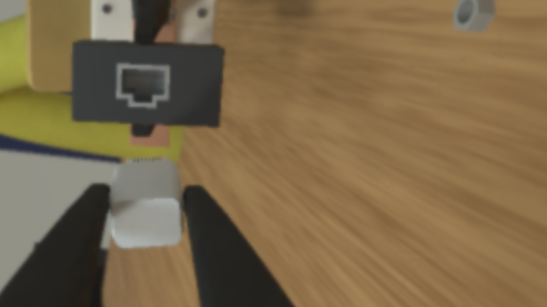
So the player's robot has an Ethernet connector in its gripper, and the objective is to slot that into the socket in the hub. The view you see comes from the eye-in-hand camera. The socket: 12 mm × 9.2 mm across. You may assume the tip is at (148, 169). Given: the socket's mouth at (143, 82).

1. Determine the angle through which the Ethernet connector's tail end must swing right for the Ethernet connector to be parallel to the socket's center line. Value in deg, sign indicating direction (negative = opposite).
-1

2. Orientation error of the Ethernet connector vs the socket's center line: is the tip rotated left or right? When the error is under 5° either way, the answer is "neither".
neither

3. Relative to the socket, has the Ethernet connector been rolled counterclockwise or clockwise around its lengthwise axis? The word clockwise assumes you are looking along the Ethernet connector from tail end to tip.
Counterclockwise

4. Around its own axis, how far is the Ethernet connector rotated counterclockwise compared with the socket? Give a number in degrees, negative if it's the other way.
6

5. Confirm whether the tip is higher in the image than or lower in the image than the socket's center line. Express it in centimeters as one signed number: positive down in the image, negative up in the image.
2.3

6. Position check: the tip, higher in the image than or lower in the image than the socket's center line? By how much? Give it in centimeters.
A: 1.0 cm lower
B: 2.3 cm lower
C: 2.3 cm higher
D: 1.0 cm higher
B

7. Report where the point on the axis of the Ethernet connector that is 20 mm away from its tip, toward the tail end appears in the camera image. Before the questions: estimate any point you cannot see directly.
(147, 190)

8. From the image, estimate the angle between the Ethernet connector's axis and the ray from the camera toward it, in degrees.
15

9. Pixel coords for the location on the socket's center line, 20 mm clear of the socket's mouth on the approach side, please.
(139, 90)

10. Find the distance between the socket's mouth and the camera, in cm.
17.0 cm

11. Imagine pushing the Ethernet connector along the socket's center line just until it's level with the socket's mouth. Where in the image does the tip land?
(149, 162)

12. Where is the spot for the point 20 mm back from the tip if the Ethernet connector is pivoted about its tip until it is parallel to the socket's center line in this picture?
(145, 190)
